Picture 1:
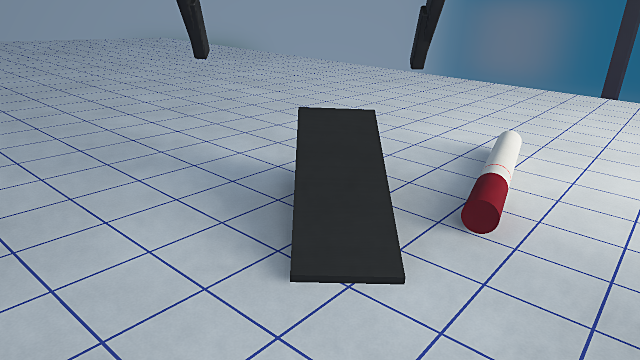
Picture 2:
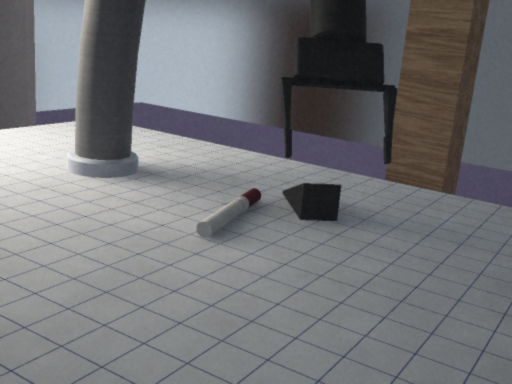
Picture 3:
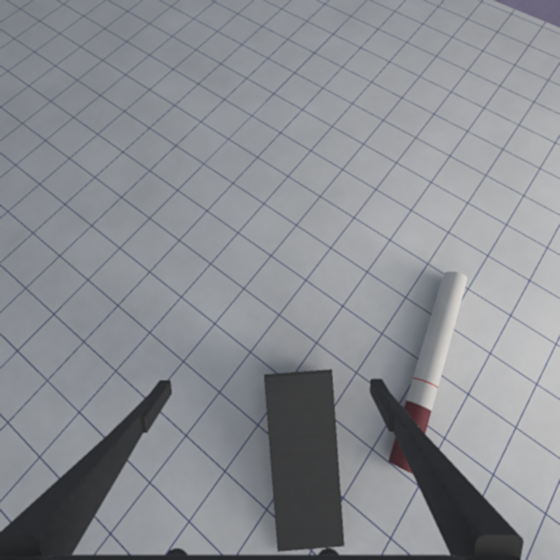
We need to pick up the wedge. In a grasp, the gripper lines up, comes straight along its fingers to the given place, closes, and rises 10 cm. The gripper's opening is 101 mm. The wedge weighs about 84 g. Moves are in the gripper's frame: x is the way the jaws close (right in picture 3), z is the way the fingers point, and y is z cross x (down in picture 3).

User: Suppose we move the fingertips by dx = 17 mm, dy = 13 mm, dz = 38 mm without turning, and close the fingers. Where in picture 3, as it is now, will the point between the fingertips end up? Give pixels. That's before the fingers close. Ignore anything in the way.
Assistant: (299, 372)

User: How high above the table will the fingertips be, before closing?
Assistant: 27 mm

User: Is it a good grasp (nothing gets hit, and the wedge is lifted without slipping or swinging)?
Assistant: Yes.

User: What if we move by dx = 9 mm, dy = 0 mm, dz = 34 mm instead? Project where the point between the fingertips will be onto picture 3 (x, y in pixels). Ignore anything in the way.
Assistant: (286, 356)

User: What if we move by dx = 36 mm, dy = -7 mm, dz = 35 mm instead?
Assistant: (330, 344)
